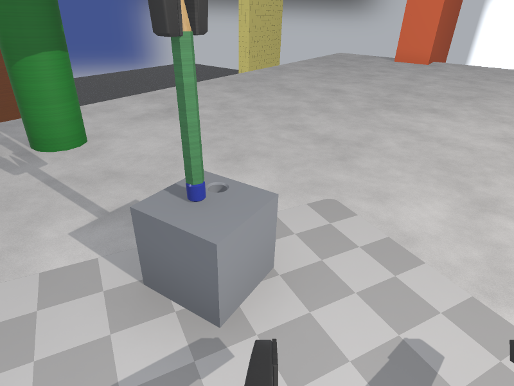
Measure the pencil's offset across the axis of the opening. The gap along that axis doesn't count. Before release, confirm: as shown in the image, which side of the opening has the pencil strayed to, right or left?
Left
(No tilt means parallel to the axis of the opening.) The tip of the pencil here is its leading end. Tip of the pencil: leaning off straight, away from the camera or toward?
Toward
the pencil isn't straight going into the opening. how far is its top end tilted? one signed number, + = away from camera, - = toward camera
+3°
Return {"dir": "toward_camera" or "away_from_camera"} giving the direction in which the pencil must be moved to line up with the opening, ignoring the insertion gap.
{"dir": "away_from_camera"}
